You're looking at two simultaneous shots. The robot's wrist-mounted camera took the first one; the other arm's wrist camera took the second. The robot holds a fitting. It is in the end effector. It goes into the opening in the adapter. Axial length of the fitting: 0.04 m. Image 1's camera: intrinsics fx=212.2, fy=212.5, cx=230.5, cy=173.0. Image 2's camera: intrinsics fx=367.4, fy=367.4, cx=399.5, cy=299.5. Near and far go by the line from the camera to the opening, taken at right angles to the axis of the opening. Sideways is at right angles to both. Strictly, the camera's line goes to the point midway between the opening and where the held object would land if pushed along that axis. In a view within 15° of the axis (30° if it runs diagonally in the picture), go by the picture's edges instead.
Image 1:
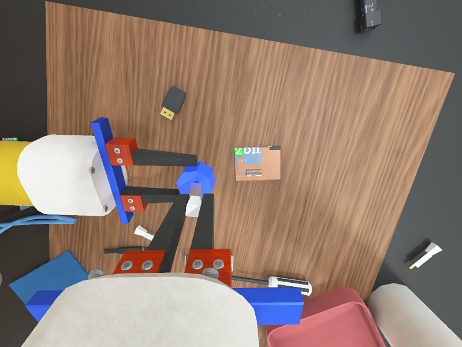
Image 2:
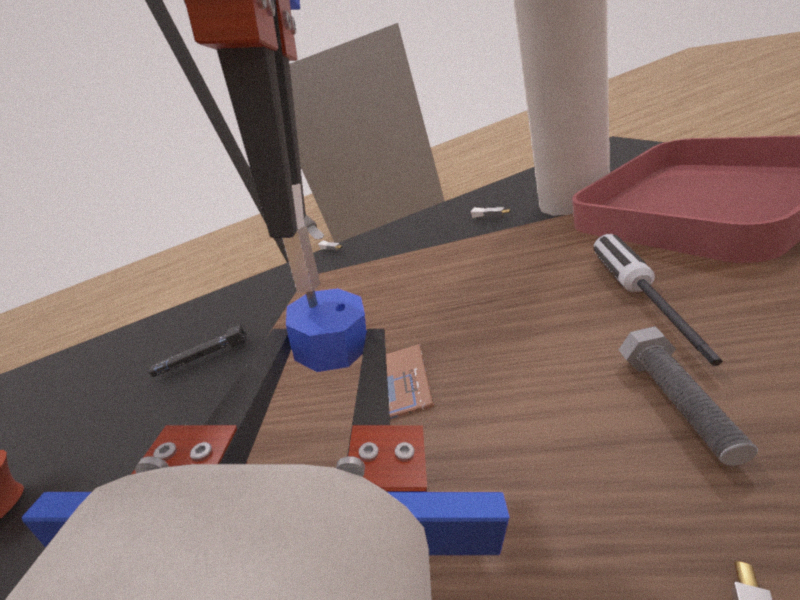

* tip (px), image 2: [313, 305]
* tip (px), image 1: [195, 182]
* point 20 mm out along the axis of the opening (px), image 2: [333, 255]
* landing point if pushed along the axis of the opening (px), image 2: [313, 307]
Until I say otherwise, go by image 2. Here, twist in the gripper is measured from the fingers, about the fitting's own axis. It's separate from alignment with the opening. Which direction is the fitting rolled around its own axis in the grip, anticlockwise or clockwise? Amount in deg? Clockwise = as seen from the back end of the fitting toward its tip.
Can't tell exactly from this view: somewhere between 38 degrees clockwise and 4 degrees clockwise. A closer look or another angle would help.
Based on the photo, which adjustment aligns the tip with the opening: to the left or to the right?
right
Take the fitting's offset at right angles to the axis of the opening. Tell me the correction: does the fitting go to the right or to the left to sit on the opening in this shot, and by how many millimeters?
To the right, 9.0 millimeters
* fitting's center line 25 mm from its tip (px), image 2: [295, 235]
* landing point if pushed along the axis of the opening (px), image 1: [195, 182]
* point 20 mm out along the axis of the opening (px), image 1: [189, 208]
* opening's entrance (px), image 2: [340, 307]
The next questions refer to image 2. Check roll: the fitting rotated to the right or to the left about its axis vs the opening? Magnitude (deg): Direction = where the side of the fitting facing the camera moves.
Unclear from this view: somewhere between 27 degrees left and 8 degrees right. A closer look or another angle would help.
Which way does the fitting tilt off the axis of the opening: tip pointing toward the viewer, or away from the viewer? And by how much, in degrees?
toward, 15 degrees
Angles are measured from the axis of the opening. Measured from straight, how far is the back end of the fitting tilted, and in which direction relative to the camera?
15°, away from the camera
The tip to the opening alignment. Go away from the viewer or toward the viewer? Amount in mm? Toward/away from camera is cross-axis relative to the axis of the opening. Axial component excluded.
toward, 2.5 mm
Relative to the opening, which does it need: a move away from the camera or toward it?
toward
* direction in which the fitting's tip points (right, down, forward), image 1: [-0.13, -0.37, 0.92]
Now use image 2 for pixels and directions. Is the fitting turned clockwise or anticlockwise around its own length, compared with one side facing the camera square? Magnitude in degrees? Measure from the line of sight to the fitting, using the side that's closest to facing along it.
Hard to tell from this view: somewhere between 49 degrees clockwise and 14 degrees clockwise. A closer look or another angle would help.
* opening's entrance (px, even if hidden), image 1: [196, 192]
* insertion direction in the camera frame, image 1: [0.10, -0.49, 0.87]
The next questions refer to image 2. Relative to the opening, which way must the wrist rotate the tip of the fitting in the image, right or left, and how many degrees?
Left, 5 degrees
